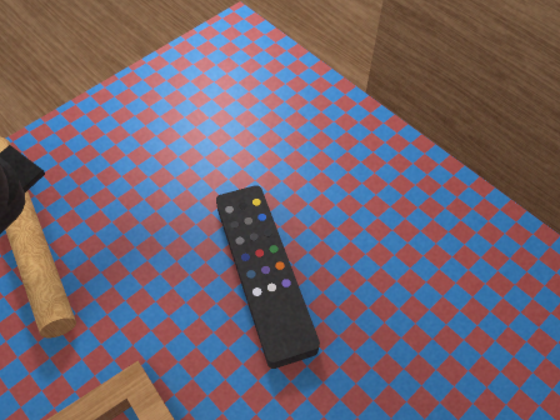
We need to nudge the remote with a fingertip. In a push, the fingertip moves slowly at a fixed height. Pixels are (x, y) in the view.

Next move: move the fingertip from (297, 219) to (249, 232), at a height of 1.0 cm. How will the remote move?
It slides, and turns counterclockwise by about 15° (seen from above).
